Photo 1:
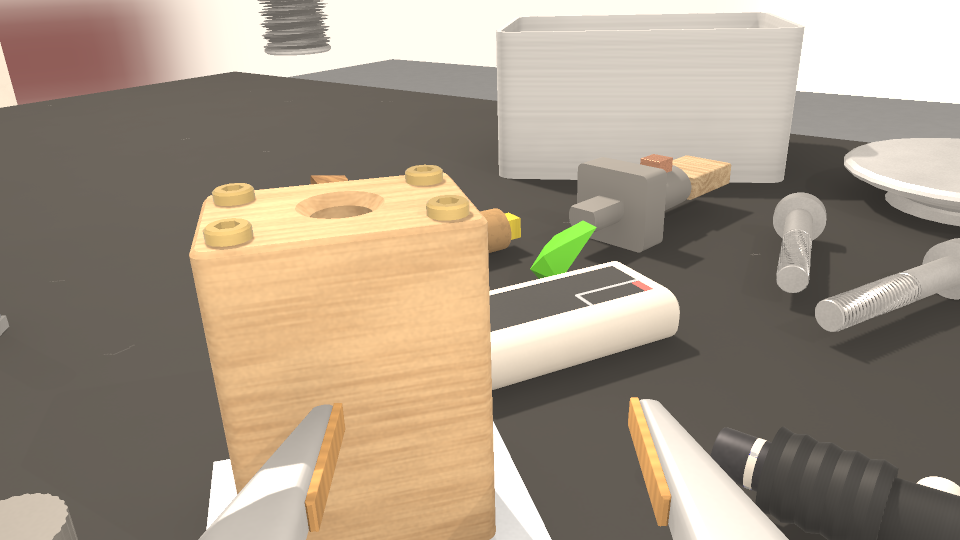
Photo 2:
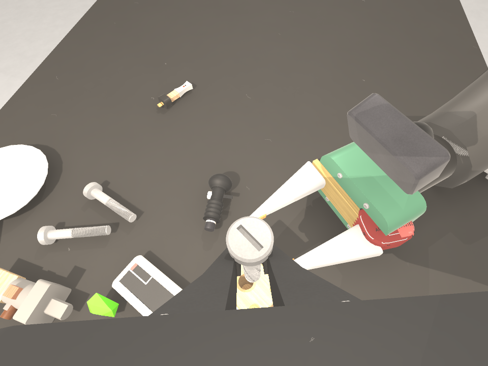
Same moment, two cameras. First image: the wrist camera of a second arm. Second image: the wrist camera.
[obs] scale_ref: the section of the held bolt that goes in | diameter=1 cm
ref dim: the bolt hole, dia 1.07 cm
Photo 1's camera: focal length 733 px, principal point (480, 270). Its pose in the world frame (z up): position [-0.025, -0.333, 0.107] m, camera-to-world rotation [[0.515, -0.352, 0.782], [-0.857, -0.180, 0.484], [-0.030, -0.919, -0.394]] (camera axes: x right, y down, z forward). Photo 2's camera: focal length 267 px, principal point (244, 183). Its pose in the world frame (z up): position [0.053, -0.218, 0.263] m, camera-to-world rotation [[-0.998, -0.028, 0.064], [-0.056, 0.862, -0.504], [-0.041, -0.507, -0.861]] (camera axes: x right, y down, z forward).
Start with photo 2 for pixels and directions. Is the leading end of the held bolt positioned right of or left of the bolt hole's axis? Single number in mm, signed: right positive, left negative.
5.0
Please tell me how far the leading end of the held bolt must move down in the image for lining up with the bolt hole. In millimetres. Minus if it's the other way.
-0.6
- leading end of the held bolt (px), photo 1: (298, 51)
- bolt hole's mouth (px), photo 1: (340, 204)
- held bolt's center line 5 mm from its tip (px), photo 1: (294, 15)
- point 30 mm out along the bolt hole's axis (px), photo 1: (319, 13)
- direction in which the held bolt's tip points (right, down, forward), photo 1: [0.03, 0.92, 0.40]
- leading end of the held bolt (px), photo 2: (252, 274)
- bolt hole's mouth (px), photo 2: (245, 281)
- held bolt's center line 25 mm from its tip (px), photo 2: (251, 263)
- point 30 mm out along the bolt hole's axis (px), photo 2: (243, 271)
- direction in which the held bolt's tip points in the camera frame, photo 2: [0.04, 0.51, 0.86]
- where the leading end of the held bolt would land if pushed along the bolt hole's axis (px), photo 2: (253, 281)
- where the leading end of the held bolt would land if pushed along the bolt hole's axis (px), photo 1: (318, 212)
